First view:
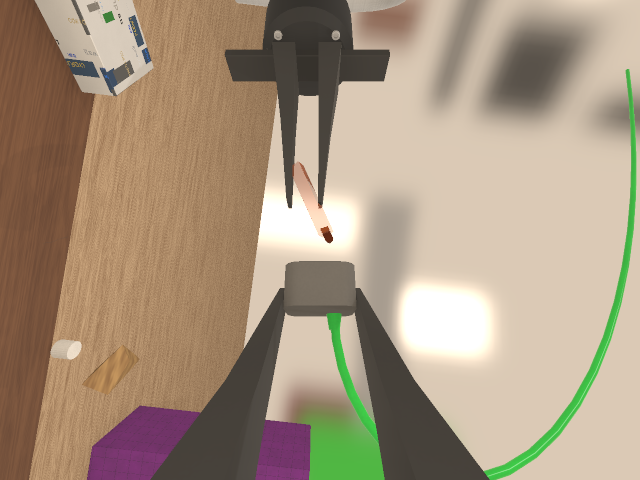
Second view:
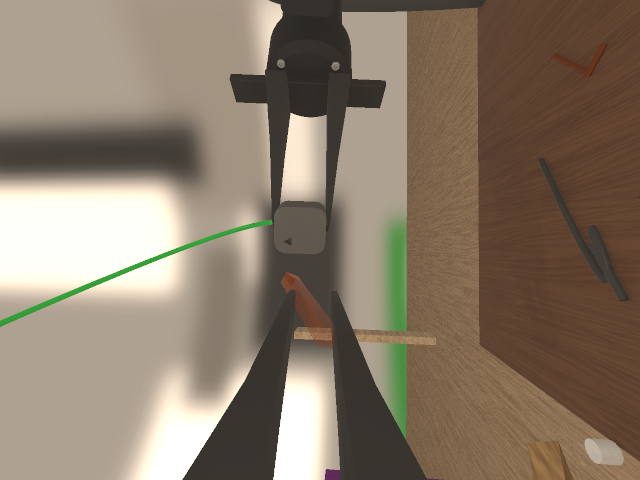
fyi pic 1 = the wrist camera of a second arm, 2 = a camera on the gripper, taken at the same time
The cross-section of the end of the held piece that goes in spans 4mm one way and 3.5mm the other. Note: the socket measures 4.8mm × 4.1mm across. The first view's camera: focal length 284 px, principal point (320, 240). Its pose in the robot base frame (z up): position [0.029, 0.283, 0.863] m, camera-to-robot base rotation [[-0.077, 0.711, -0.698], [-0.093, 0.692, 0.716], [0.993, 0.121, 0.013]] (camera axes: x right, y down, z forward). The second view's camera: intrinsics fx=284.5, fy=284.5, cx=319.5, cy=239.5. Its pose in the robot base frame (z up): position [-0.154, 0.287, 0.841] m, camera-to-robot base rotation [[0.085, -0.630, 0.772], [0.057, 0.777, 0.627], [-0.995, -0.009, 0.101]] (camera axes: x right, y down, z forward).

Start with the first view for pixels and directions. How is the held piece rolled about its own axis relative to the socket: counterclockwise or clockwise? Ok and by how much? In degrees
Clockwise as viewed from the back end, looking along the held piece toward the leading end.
Unclear from this view: probably between 50 degrees clockwise and 18 degrees clockwise. A closer look or another angle would help.
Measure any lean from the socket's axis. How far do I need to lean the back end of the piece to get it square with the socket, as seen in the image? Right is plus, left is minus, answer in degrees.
22°
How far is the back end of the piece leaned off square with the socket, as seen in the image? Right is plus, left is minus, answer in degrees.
-22°
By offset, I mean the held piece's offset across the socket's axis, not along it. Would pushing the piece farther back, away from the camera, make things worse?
Yes
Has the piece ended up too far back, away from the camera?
Yes
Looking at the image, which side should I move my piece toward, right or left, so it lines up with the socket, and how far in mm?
Right, 1.2 mm
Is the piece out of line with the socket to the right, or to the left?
left
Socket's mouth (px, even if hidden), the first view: (333, 275)
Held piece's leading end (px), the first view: (330, 242)
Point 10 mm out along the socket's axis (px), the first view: (332, 253)
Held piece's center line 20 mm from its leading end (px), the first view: (314, 208)
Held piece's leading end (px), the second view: (286, 274)
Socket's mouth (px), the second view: (288, 241)
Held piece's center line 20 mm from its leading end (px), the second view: (300, 295)
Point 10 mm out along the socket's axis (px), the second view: (286, 248)
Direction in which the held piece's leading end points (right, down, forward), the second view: [-0.38, -0.31, 0.87]
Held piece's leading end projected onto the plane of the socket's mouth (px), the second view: (290, 258)
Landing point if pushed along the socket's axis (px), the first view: (330, 281)
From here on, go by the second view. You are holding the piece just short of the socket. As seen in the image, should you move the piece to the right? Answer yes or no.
No
